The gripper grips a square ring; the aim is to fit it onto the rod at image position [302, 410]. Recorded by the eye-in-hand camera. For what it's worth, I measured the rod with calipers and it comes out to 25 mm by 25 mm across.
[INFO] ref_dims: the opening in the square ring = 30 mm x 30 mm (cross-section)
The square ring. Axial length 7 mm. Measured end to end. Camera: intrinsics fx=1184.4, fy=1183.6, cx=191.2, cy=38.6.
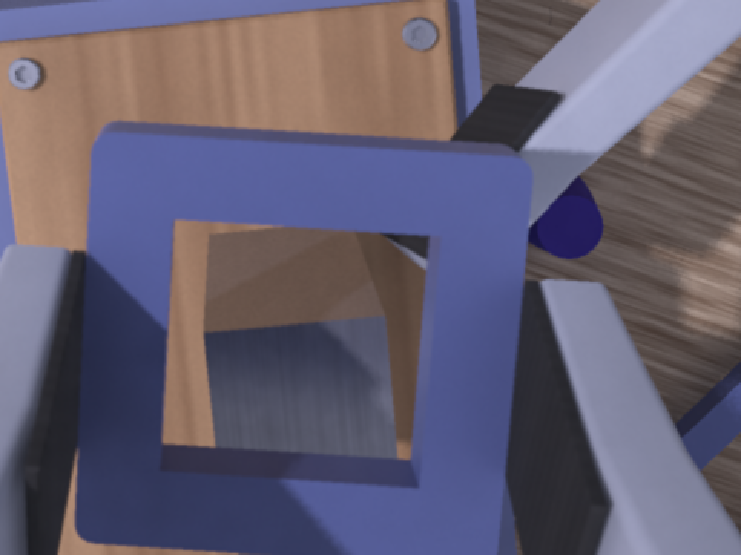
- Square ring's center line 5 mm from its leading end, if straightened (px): [296, 349]

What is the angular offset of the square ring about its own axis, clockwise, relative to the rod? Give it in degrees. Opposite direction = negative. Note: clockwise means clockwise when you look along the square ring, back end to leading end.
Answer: +9

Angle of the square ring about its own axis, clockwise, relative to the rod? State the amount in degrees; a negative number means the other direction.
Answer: +9
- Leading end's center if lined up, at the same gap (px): [312, 484]
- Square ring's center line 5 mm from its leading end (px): [296, 349]
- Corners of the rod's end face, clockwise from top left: [202, 332], [385, 315], [400, 487], [221, 502]

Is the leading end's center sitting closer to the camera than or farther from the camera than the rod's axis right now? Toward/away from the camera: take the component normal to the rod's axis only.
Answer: Closer

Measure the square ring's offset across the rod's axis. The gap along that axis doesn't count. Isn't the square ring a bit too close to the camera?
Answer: Yes
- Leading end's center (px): [294, 333]

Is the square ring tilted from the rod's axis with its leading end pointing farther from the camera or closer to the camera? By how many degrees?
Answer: 0 deg
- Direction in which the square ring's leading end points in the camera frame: [0.03, -0.13, 0.99]
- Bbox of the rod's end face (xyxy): [202, 315, 400, 502]
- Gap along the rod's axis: 20.2 mm
